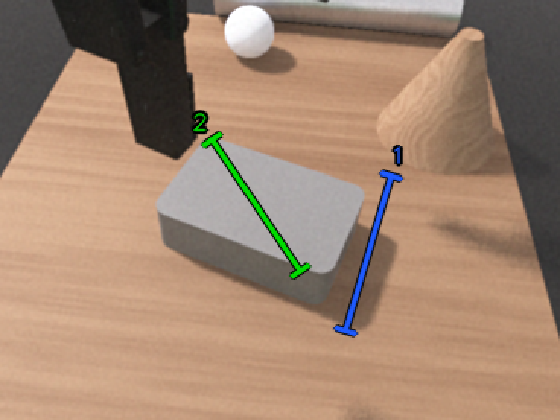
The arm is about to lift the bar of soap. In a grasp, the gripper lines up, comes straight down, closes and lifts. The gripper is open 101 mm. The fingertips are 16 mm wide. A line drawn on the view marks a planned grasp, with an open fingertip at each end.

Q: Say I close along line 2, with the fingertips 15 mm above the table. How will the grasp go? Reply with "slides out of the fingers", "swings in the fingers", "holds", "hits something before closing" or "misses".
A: hits something before closing
